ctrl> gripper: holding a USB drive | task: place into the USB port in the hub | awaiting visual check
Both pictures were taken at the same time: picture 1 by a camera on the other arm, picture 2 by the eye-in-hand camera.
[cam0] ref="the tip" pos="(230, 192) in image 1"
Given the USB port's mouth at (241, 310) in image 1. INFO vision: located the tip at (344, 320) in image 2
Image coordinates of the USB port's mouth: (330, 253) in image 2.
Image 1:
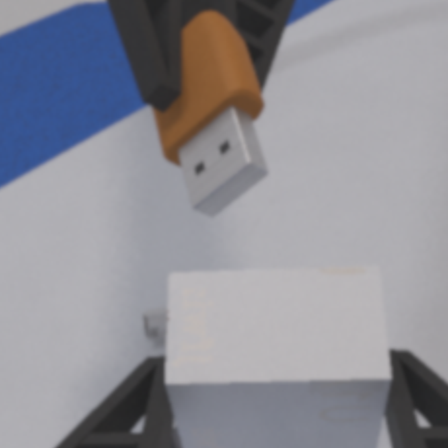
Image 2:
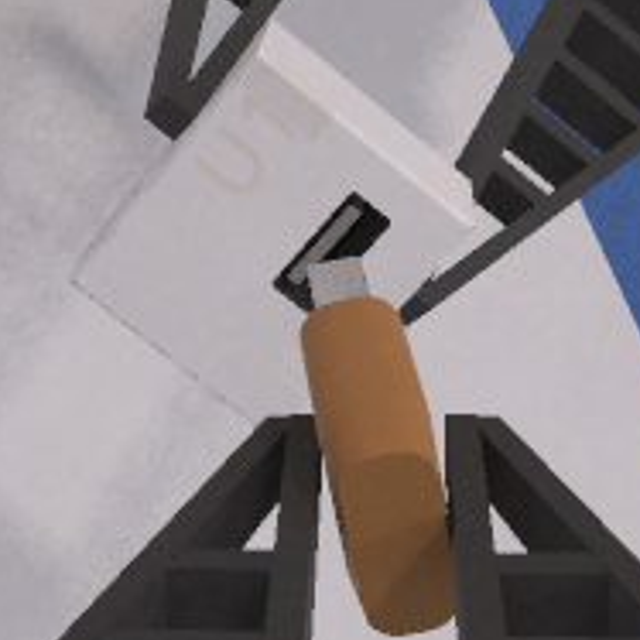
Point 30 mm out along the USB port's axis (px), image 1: (239, 141)
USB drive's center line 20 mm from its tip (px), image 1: (203, 96)
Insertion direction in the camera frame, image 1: [-0.02, 0.86, -0.51]
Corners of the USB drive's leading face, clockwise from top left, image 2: (305, 265), (359, 253), (382, 374), (331, 385)
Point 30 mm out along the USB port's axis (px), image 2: (315, 372)
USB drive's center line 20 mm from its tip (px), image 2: (377, 452)
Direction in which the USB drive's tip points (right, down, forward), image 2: [-0.03, -0.48, 0.88]
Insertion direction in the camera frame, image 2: [0.13, -0.34, 0.93]
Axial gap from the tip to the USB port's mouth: 19 mm
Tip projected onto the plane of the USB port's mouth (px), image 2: (351, 250)
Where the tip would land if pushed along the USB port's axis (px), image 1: (231, 305)
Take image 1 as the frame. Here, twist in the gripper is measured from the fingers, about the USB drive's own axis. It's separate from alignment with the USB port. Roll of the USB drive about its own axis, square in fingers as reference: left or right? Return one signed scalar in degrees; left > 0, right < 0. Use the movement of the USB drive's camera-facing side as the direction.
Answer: -9
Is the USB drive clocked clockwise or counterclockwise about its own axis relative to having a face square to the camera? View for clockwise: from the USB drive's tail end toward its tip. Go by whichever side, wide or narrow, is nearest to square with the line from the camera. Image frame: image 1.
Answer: Clockwise
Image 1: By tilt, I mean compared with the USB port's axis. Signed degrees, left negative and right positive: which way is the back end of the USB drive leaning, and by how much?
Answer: -12°
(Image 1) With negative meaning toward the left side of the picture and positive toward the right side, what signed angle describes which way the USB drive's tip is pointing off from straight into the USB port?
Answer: +12°
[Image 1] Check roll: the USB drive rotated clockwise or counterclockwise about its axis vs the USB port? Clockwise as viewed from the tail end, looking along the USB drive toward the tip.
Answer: Counterclockwise
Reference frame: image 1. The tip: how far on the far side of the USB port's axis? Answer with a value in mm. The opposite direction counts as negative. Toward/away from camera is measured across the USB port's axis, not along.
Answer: -1
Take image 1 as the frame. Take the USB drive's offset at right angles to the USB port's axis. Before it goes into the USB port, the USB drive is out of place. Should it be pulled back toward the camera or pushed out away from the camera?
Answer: Pushed out
